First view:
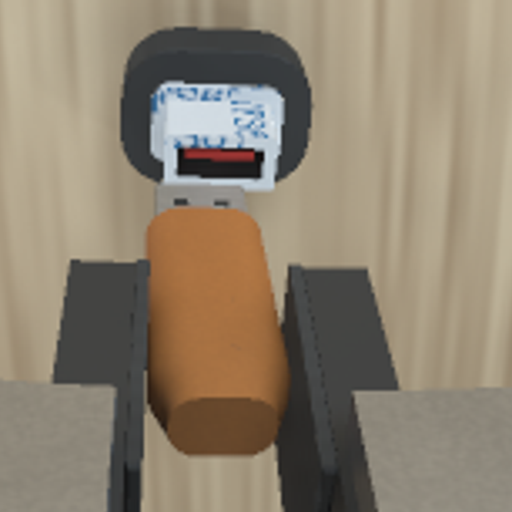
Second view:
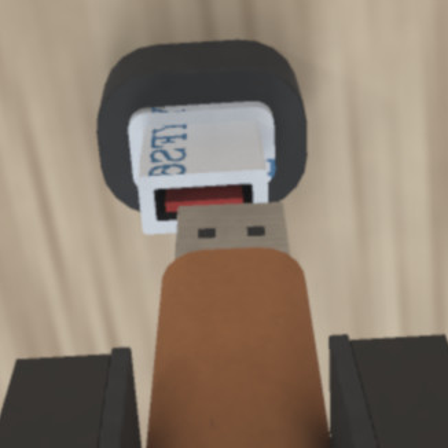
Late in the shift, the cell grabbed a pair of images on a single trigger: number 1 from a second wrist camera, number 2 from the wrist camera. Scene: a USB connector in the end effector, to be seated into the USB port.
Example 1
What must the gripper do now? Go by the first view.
Move the USB connector 3.4 mm right and 1.6 mm toward the camera. Then guide it straight in.
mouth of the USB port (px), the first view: (220, 163)
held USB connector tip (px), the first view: (198, 198)
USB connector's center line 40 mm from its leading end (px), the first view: (217, 371)
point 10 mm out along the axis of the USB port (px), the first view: (223, 195)
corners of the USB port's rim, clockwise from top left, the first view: (177, 146), (264, 149), (262, 179), (176, 176)
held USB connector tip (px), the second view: (231, 219)
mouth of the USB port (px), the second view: (204, 202)
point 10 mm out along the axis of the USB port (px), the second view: (205, 251)
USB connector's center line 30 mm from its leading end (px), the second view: (237, 431)
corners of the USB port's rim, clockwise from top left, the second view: (153, 188), (252, 182), (254, 215), (156, 221)
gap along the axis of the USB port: 7.1 mm
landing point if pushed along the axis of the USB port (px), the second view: (228, 186)
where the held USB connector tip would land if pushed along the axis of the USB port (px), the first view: (196, 175)
